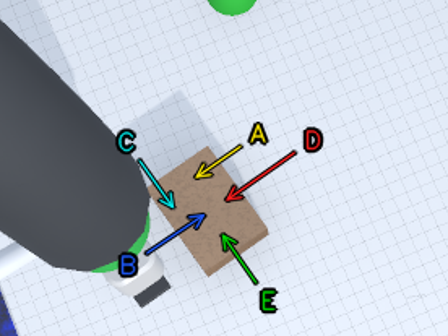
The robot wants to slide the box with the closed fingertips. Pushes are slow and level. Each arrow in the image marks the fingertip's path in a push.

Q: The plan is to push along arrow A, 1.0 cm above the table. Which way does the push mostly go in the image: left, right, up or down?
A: left

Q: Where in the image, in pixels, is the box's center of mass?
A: (207, 211)

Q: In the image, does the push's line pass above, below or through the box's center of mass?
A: Above it

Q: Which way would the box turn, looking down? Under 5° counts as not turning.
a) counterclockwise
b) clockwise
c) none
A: a
